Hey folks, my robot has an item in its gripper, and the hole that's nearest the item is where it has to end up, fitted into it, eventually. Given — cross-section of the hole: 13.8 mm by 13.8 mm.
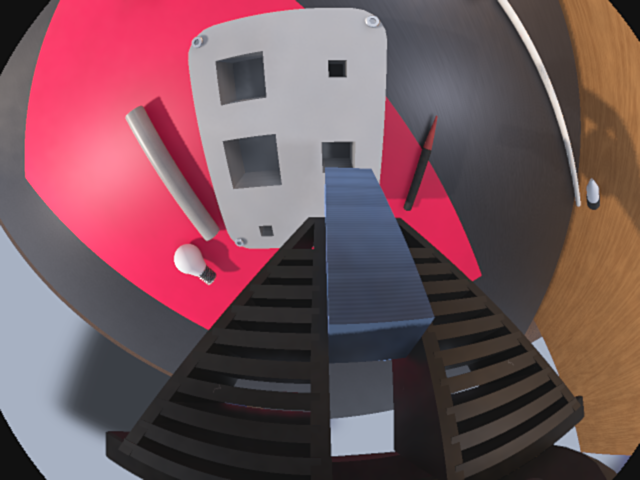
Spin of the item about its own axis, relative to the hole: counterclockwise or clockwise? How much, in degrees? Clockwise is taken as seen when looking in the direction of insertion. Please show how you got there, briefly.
Across its leading end, its midline runs from (324, 188) to (369, 189)
Matched to the hole, that would run from (324, 189) to (369, 188)
So it's rolled about 2° clockwise
Answer: 2° clockwise
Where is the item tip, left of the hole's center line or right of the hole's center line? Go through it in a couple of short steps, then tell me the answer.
Leading end at (347, 188), hole at (338, 157)
Gap along the axis ≈ 30.2 mm
Pushed straight in, it lands at (340, 156)
Its miss has a component of 1.9 px right
Scale that way ≈ 2.41 px/mm
Offset = 1.9 / 2.41 = 0.8 mm
Answer: right
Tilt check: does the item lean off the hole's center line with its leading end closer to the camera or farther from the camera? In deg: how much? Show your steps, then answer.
If it were straight, the item would be seen about 27° from end-on
It's seen about 27° from end-on
Its back end leans 27 - 27 = 0°
Answer: 0°
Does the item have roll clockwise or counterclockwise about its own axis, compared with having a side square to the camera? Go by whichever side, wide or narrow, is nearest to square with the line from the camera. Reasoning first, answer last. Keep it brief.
Across its leading end, its midline runs from (324, 188) to (369, 189)
Square to the camera, that would run from (325, 193) to (369, 184)
So it's rolled about 14° clockwise
Answer: clockwise
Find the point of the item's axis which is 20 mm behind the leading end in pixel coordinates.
(355, 228)
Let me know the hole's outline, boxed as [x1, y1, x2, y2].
[321, 141, 355, 172]
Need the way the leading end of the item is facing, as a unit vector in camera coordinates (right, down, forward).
[-0.03, -0.64, 0.77]
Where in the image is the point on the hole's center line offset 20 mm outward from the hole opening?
(342, 176)
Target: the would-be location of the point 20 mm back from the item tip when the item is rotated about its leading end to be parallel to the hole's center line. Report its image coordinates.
(355, 228)
